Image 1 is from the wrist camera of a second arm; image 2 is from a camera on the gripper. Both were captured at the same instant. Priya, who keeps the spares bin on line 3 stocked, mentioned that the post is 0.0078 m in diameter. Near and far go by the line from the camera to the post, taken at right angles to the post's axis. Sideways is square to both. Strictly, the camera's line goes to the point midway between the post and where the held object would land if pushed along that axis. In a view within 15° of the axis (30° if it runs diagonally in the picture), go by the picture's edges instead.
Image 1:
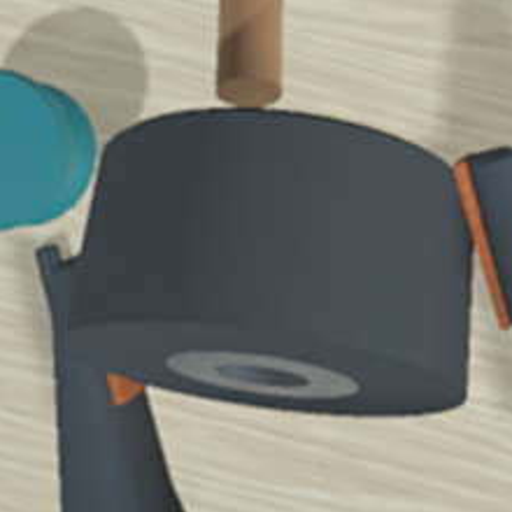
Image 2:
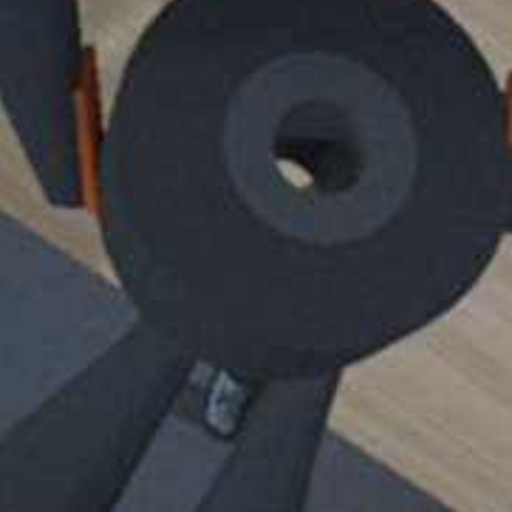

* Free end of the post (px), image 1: (248, 93)
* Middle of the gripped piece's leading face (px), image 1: (286, 183)
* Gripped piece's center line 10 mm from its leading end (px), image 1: (274, 277)
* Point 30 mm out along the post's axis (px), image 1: (241, 356)
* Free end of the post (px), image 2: (322, 211)
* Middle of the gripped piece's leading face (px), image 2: (277, 202)
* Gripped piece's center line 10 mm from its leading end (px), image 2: (298, 175)
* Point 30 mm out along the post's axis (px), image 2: (365, 117)
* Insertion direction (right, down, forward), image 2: [-0.13, 0.22, 0.97]
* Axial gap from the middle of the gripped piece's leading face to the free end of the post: 13.6 mm
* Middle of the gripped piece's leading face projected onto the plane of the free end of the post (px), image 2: (264, 238)
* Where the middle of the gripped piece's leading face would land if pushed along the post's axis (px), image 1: (287, 68)
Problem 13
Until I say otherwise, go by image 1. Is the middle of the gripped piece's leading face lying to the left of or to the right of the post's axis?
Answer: Right
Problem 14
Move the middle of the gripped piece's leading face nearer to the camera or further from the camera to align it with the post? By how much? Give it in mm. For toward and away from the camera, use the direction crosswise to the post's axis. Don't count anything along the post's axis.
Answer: 6.4 mm further
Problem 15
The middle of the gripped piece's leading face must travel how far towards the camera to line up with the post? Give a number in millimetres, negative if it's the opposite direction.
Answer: -6.4
